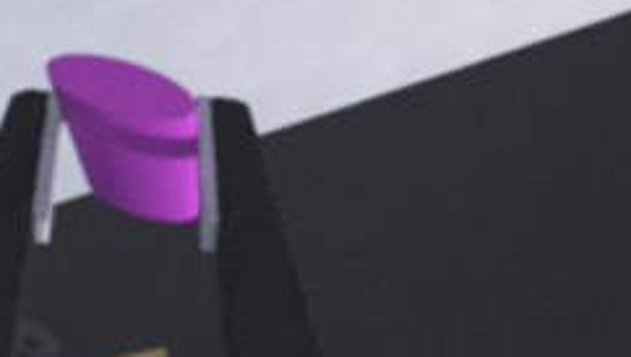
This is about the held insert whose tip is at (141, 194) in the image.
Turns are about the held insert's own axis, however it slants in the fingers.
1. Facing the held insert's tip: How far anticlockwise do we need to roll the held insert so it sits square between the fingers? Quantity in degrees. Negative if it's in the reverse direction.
-16
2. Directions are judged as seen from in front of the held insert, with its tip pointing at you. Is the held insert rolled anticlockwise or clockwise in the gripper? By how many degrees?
anticlockwise, 16°
